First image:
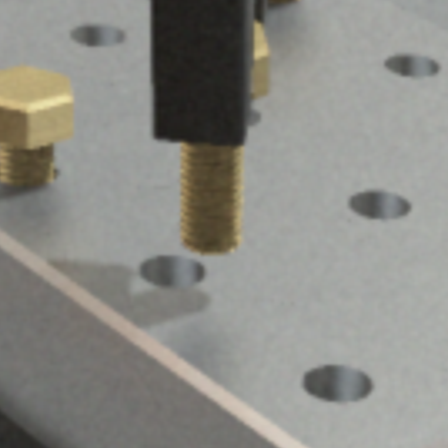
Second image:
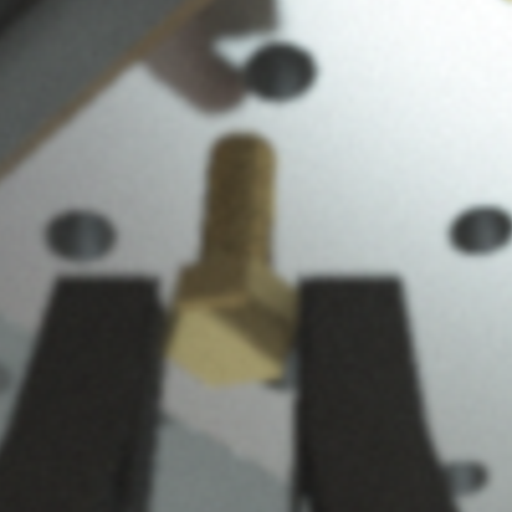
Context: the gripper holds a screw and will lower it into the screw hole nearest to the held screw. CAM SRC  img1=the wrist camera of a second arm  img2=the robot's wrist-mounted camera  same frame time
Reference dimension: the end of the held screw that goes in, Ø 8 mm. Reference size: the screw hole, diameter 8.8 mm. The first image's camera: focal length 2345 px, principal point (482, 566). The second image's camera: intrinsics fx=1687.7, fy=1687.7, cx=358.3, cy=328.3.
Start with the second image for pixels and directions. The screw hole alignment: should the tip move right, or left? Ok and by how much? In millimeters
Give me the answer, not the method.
4.9 mm right
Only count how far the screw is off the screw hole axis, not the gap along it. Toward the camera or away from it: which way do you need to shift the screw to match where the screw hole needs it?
Toward
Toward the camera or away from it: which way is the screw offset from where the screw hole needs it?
Away
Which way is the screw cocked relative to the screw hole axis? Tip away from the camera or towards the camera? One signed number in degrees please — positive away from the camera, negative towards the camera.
+0.7
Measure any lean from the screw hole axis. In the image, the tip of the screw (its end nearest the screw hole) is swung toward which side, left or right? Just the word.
right
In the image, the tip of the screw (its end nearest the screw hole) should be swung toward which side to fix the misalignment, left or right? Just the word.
left
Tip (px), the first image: (210, 240)
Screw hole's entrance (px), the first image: (172, 271)
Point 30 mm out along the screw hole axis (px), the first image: (177, 57)
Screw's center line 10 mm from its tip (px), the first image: (211, 172)
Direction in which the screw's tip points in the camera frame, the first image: [-0.09, 0.75, 0.65]
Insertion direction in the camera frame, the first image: [-0.10, 0.81, 0.58]
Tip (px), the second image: (243, 155)
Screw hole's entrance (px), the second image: (279, 72)
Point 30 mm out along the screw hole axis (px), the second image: (298, 259)
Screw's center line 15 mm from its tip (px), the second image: (236, 248)
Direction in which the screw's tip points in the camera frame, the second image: [0.00, -0.72, 0.70]
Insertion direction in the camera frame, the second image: [-0.09, -0.72, 0.69]
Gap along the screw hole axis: 7.6 mm
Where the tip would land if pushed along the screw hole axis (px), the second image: (239, 112)
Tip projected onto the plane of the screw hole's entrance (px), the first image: (209, 292)
